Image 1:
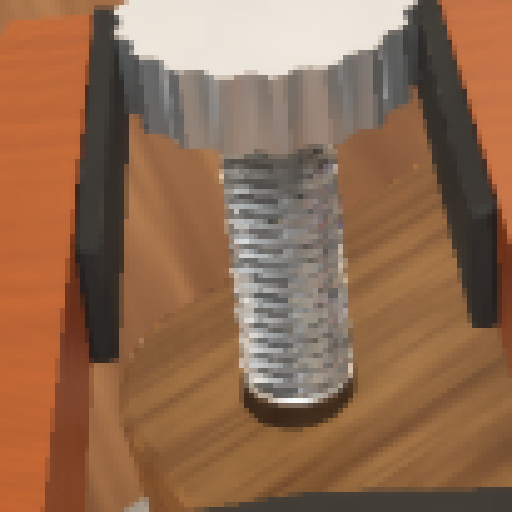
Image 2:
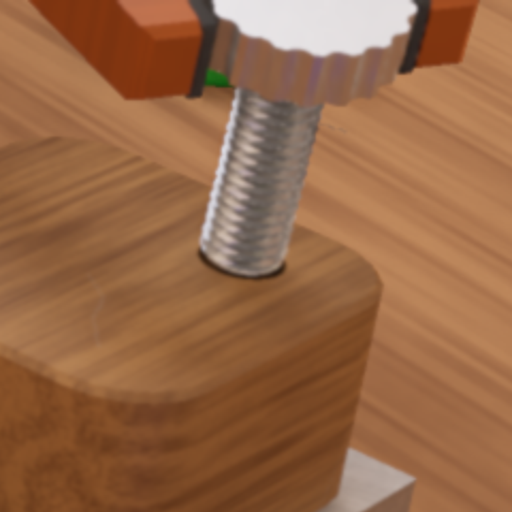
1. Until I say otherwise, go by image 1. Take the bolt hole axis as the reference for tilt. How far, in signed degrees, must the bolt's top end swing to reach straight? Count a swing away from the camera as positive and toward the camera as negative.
-12°
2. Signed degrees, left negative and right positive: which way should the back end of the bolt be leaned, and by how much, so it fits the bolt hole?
-6°
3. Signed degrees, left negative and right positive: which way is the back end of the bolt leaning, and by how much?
+6°
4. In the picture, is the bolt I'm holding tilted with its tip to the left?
Yes
